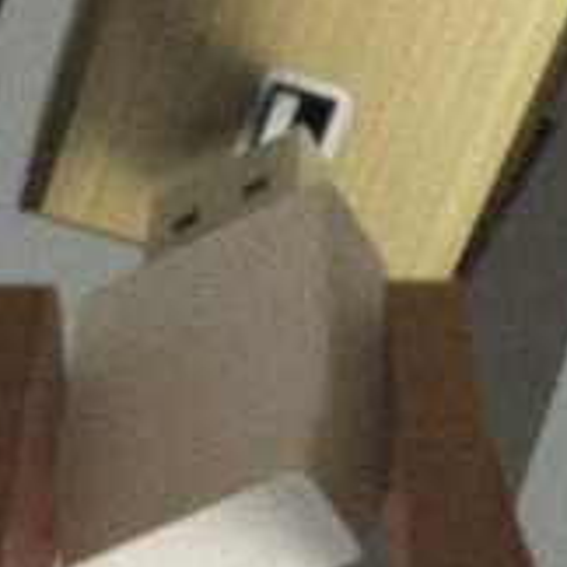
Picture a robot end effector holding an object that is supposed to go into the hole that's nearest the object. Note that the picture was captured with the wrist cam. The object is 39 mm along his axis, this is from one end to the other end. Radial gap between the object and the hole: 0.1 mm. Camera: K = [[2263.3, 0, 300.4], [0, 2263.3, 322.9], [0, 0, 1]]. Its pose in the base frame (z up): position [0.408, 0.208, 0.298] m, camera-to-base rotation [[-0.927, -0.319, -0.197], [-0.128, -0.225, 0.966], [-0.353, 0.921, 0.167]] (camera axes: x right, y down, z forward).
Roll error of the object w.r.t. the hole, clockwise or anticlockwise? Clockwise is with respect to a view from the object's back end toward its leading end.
Clockwise
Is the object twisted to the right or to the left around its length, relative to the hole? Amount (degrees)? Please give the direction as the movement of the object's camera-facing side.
Right, 41°
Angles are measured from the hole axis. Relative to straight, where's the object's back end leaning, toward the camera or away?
It's leaning away from the camera.
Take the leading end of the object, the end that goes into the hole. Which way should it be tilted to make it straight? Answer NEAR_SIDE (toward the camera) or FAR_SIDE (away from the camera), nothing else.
FAR_SIDE
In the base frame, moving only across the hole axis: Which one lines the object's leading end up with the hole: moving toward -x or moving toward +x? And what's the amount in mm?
-x, 2.5 mm
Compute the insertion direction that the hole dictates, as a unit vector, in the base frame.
[0.00, 0.93, -0.36]
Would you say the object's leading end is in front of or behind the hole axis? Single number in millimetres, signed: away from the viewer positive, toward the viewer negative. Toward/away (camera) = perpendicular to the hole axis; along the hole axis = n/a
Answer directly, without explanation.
-0.6
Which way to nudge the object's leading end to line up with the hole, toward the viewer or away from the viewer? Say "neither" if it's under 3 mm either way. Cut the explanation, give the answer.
neither
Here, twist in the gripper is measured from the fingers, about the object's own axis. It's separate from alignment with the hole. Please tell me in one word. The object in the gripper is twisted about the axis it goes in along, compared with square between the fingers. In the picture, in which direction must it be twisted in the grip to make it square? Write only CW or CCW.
CW
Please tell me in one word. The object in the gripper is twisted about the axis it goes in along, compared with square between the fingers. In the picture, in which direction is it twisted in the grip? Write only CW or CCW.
CCW
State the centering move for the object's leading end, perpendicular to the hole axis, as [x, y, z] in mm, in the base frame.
[-2.5, -0.1, -0.2]
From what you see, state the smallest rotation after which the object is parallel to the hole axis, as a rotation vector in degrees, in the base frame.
[2, 0, 0]
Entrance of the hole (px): (278, 164)
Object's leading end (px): (242, 184)
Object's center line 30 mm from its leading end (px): (220, 460)
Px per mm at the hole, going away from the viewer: 12.7
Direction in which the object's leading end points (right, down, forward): [0.02, -0.57, 0.82]
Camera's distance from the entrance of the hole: 15.7 cm
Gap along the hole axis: 4.2 mm
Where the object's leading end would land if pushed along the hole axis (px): (244, 154)
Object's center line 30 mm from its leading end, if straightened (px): (225, 448)
